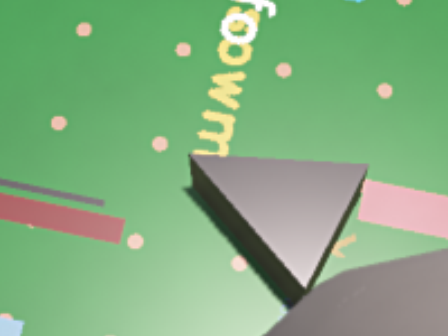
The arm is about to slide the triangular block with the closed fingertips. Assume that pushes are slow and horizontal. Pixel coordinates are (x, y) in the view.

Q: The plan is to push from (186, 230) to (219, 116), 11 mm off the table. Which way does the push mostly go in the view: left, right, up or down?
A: up

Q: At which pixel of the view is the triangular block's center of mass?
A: (285, 216)

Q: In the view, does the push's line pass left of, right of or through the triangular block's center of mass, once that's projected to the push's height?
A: Left of it

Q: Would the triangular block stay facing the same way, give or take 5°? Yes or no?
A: No
